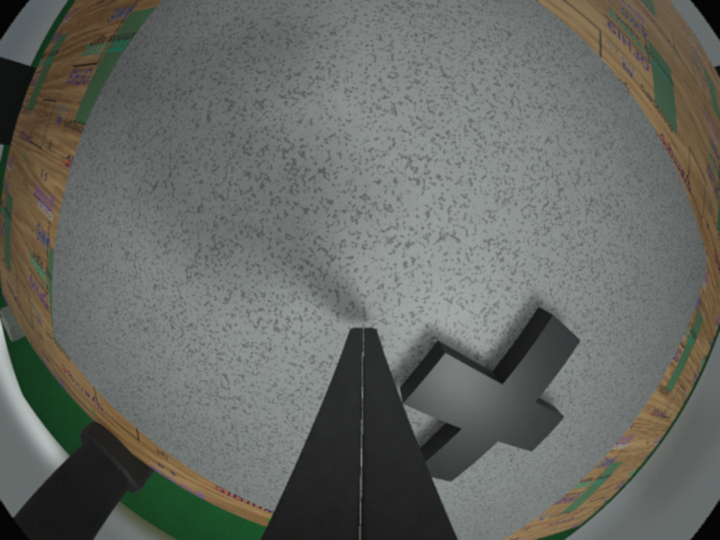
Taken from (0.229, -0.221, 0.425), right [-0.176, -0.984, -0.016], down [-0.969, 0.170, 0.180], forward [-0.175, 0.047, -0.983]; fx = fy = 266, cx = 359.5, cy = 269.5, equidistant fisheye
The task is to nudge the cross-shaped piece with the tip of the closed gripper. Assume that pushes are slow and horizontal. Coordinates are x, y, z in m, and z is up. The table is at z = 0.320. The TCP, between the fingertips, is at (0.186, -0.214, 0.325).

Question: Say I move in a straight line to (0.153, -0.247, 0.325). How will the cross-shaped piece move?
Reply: It slides along with almost no turn.
